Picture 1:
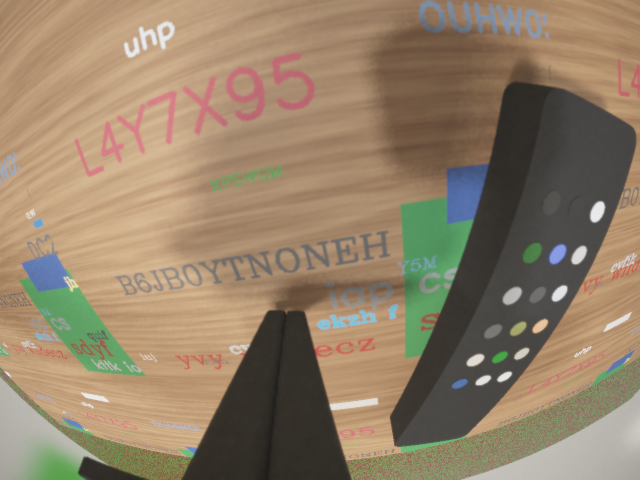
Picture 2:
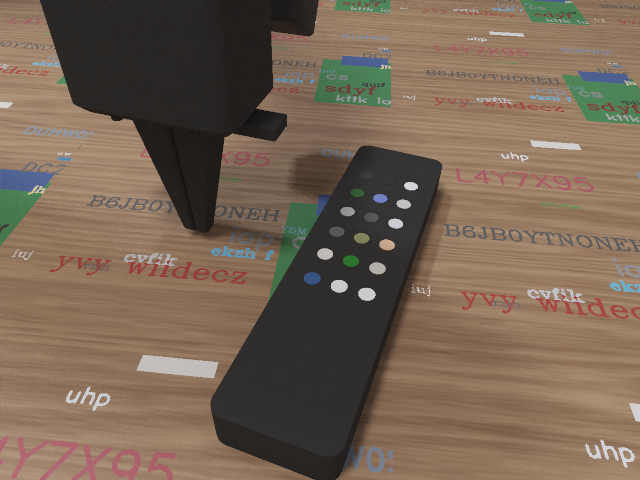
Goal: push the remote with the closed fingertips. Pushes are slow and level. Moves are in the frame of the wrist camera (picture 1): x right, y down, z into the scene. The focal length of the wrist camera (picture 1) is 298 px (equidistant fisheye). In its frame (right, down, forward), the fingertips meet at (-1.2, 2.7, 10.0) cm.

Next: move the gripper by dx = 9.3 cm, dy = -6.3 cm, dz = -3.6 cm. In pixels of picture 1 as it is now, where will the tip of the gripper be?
(577, 125)

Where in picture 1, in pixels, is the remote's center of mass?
(494, 332)

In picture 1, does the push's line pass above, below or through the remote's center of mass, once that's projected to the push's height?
Above it

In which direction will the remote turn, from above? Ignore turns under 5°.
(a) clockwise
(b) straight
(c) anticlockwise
a
